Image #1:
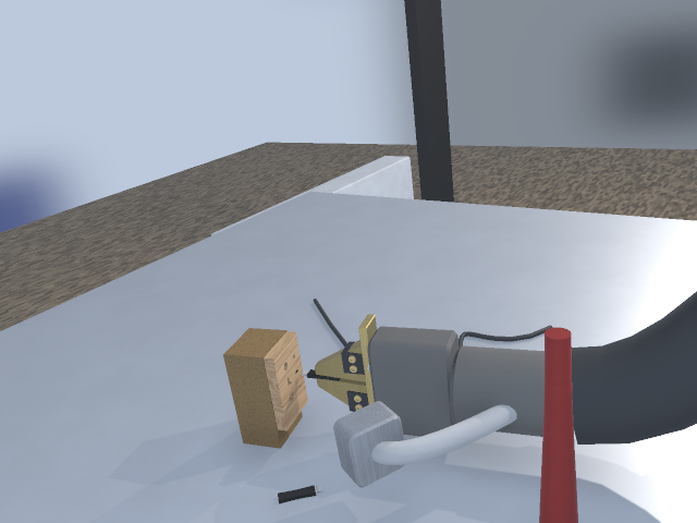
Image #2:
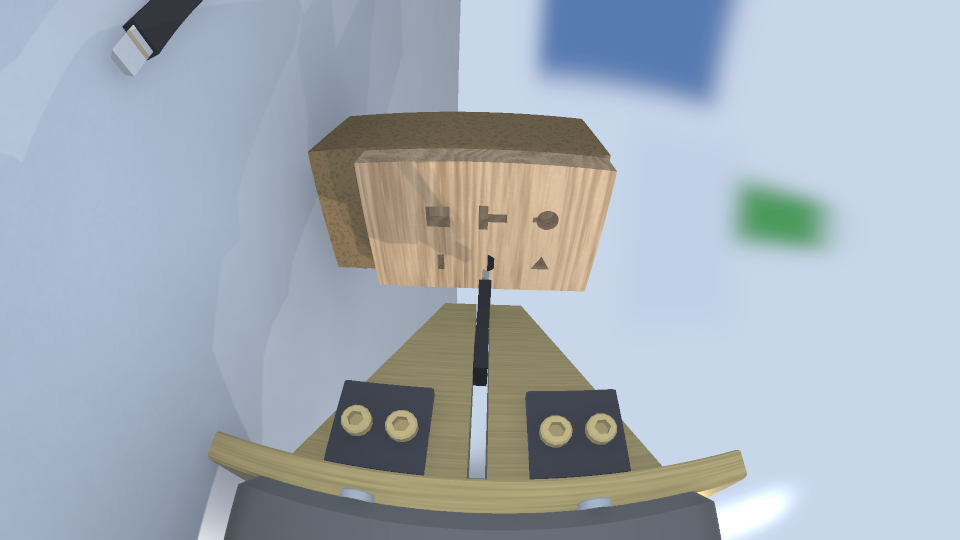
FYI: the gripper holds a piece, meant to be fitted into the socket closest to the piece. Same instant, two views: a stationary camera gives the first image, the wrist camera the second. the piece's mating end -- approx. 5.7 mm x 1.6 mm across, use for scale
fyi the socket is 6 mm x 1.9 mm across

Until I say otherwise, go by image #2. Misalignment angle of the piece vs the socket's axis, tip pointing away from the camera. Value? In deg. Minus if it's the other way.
0
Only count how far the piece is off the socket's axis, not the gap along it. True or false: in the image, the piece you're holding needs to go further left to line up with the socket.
False
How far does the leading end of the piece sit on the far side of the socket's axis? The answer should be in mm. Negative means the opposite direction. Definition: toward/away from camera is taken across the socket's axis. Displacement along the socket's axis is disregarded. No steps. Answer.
0.5
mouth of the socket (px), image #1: (296, 371)
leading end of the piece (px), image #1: (303, 373)
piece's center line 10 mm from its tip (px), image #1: (315, 374)
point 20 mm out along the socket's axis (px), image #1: (320, 373)
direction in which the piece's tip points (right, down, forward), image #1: [-0.93, -0.04, 0.36]
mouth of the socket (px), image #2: (490, 263)
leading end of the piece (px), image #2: (485, 276)
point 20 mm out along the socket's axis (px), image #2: (489, 319)
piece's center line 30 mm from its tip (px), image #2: (479, 374)
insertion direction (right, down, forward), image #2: [0.03, -0.66, 0.75]
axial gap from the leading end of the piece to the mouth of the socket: 4.9 mm
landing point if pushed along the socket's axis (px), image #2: (486, 264)
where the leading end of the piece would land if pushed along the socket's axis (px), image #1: (297, 372)
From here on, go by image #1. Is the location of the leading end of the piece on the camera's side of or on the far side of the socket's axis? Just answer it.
far side
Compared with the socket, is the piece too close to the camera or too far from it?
Too far
